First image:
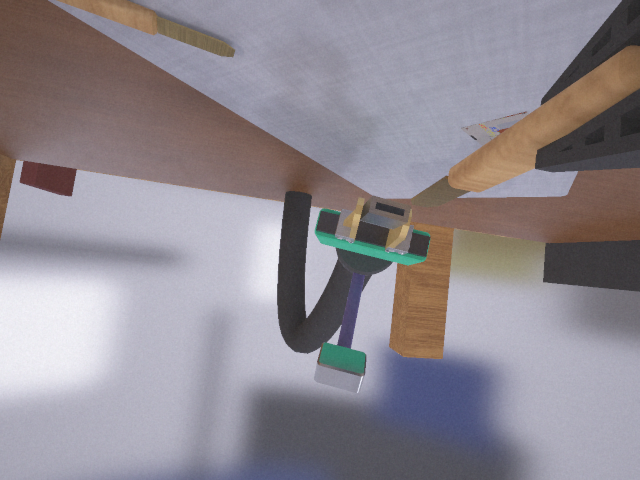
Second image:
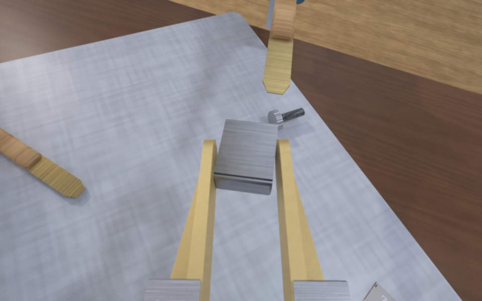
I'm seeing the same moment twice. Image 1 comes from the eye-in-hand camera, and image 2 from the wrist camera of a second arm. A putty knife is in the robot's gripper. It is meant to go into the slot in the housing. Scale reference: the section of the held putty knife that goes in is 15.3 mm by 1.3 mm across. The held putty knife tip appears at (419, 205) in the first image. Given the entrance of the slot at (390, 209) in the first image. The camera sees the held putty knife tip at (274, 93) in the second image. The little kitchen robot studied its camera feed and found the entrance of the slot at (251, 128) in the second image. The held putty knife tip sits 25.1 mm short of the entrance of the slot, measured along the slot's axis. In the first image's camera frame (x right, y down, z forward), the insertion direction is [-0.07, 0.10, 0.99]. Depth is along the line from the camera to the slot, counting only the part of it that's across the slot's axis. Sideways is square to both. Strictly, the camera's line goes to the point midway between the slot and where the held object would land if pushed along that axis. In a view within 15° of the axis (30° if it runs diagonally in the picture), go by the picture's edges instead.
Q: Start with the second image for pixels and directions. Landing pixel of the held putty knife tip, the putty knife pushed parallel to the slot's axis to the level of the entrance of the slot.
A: (270, 130)
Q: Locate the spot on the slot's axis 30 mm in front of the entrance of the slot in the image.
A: (258, 86)
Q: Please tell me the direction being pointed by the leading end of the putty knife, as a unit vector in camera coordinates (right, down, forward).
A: [-0.15, 0.83, -0.54]
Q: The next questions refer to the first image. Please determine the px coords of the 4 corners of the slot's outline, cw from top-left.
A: (376, 201), (405, 209), (403, 216), (375, 208)
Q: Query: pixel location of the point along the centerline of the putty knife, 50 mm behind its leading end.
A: (468, 178)
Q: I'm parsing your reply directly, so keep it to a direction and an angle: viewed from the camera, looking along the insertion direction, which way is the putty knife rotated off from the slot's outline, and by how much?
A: counterclockwise 4.8°
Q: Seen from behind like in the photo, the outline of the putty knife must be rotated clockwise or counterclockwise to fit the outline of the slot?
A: clockwise
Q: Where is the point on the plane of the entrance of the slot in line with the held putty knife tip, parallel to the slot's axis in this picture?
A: (404, 213)
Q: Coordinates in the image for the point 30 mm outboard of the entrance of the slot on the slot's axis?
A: (406, 198)
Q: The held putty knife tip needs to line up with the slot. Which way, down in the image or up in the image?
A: up
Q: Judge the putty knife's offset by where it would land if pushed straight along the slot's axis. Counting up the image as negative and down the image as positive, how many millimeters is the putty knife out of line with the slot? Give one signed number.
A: +7.2 mm
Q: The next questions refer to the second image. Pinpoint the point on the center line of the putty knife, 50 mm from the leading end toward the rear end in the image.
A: (281, 36)
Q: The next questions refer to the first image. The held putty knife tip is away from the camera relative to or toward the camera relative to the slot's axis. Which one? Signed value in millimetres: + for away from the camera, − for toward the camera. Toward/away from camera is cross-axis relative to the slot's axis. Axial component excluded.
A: +6.2
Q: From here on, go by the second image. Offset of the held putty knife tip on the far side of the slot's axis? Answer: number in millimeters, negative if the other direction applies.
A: -0.9
